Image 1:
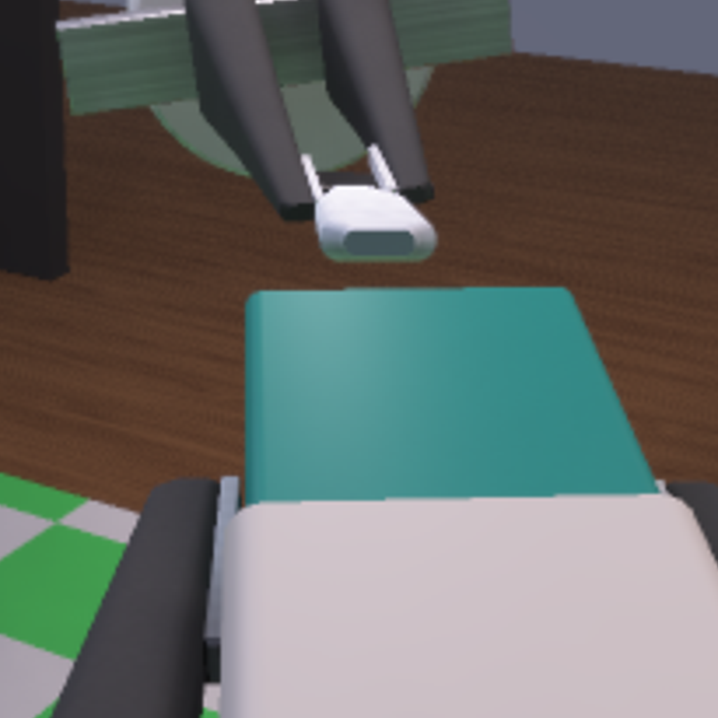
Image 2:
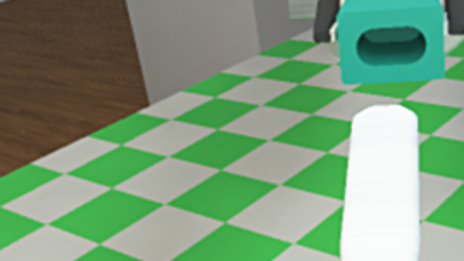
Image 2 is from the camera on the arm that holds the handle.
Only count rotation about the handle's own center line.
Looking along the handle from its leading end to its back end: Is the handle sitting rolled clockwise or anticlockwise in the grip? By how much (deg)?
Clockwise, 9 degrees
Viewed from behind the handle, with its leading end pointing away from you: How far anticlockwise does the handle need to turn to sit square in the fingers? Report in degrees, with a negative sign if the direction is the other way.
-9
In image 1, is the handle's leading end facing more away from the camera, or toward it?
Toward
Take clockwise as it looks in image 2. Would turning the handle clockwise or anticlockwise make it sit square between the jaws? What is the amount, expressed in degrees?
Clockwise, 9 degrees
